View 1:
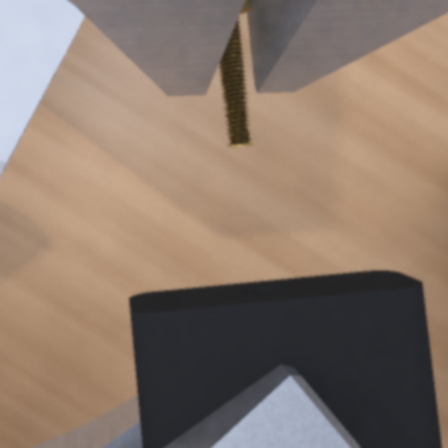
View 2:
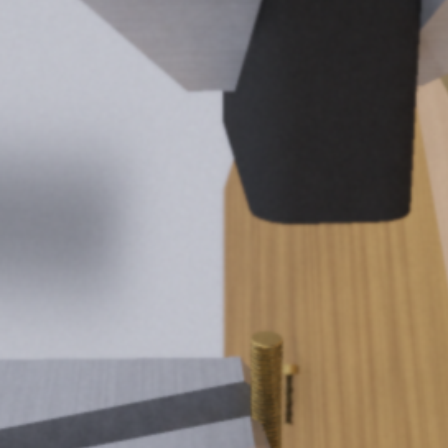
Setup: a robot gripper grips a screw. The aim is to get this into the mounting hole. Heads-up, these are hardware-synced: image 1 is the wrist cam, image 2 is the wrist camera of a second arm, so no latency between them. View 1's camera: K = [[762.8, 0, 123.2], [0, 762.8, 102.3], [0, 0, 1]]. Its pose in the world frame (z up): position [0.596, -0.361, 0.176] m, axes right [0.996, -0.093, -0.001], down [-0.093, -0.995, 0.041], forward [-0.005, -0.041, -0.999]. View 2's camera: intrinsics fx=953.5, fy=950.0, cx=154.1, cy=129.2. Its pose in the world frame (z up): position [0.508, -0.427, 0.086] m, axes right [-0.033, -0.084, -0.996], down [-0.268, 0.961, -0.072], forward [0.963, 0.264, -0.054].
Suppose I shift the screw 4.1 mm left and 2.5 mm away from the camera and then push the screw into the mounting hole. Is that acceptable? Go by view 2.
Not yet. That move goes the wrong way. Move the screw 4.1 mm right and 2.5 mm away from the camera. Then slide it straight in.
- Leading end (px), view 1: x=240, y=146
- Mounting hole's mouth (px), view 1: x=262, y=290
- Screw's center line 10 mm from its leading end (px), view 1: x=233, y=78
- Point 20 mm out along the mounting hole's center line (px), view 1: x=248, y=157
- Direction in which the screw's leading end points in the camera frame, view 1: [0.10, 0.99, -0.07]
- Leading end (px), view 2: x=266, y=337
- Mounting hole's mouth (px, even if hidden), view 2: x=304, y=161
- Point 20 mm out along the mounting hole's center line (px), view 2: x=301, y=316
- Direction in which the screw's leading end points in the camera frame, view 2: [-0.02, -0.96, -0.26]
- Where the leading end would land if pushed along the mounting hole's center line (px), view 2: x=268, y=167
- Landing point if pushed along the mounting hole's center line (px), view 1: x=255, y=297

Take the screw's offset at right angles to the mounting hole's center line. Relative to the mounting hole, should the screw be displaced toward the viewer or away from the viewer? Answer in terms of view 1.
Away from the viewer
